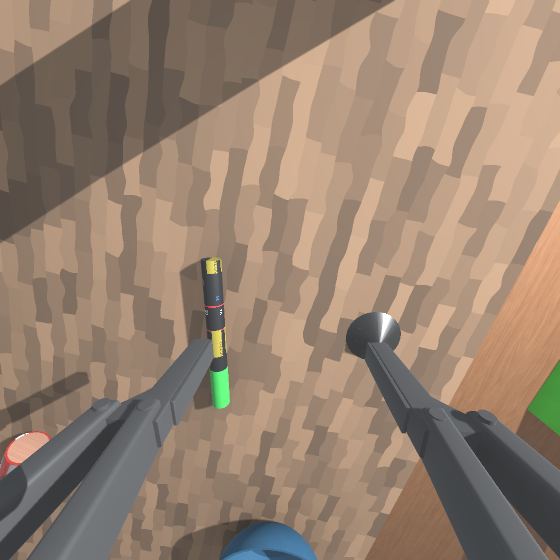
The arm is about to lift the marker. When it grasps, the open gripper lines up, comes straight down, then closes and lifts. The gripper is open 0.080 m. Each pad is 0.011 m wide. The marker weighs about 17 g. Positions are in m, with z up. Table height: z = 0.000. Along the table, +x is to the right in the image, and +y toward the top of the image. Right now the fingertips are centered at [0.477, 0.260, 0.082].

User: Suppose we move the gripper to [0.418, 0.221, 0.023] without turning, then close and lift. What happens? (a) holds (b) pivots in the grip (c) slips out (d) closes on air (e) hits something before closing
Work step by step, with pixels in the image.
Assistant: Open fingertips: [169, 349] and [265, 351]
Their height above the table: 0.023 m
Way in: clear.
Between the pads: nothing. They close 0.007 m short of it.
Answer: d

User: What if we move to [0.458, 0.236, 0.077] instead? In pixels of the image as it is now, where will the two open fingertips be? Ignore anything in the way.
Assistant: [187, 380] and [325, 384]

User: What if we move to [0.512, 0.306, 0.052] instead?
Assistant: [281, 254] and [418, 255]

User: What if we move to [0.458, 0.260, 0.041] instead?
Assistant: [205, 315] and [320, 317]

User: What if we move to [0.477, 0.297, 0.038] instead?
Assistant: [229, 263] and [350, 264]

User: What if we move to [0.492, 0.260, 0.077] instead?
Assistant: [244, 344] and [392, 347]

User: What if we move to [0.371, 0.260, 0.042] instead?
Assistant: [84, 313] and [194, 315]

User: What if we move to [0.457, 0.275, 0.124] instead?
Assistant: [114, 379] and [348, 385]

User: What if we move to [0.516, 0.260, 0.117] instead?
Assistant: [285, 403] and [504, 410]
